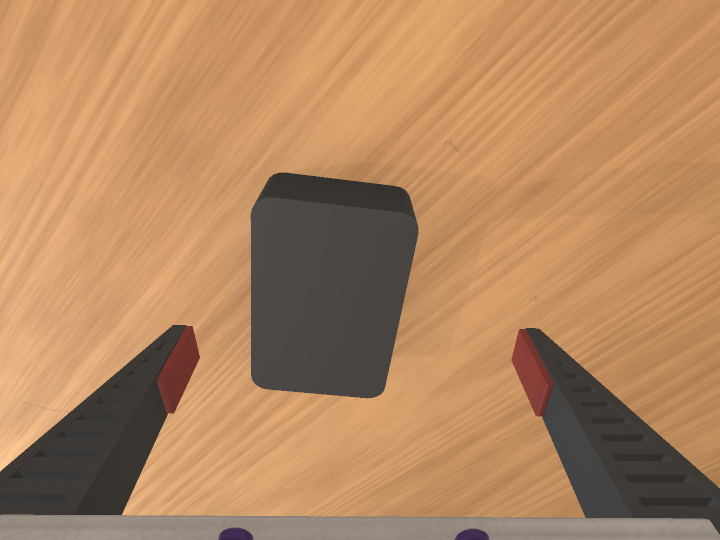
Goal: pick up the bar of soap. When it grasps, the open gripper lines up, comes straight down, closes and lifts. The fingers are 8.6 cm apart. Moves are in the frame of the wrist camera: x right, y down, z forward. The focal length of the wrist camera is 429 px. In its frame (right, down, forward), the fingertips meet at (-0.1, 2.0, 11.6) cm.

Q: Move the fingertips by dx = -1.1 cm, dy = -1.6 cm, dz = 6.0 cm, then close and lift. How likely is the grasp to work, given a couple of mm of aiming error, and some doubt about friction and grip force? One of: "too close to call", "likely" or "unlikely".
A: likely

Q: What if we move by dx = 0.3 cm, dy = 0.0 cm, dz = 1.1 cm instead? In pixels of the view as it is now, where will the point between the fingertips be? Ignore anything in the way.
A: (366, 336)

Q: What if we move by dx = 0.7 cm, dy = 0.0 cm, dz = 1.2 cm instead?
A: (378, 336)

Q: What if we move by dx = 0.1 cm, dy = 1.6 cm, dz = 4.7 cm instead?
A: (359, 363)

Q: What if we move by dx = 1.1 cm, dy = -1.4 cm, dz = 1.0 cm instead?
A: (394, 291)
